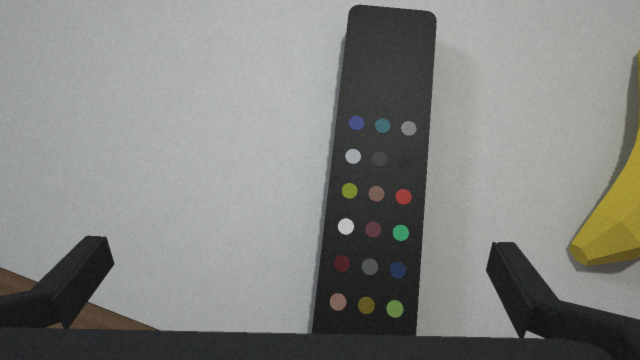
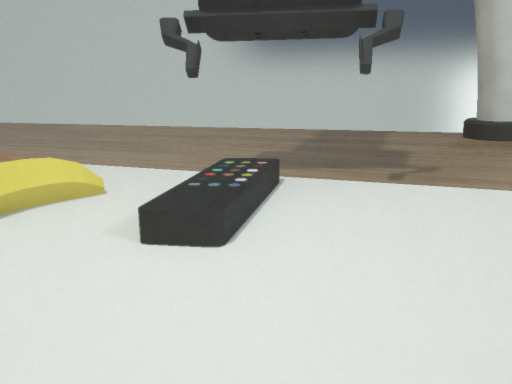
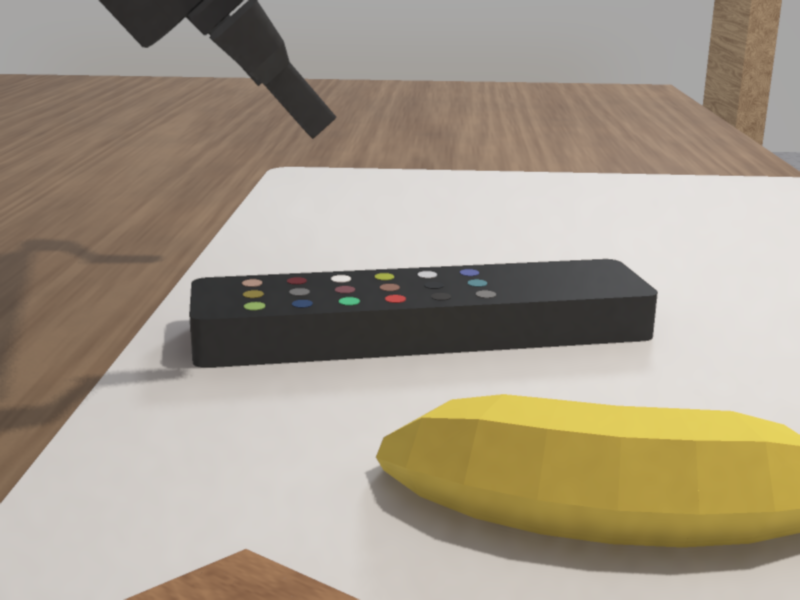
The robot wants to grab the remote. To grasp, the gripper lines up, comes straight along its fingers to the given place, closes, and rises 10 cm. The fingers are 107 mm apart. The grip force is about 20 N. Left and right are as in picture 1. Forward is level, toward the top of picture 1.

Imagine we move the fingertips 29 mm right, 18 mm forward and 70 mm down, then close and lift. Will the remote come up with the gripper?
Yes

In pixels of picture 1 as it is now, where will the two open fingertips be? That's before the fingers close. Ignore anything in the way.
[256, 217] and [490, 220]

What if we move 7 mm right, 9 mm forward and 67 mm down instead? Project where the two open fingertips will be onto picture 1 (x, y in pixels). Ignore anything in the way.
[204, 235] and [445, 239]

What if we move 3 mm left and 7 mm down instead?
[114, 251] and [471, 256]

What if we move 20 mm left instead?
[43, 250] and [417, 256]

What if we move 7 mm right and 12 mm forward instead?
[139, 206] and [509, 211]

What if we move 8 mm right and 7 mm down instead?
[148, 251] and [507, 256]
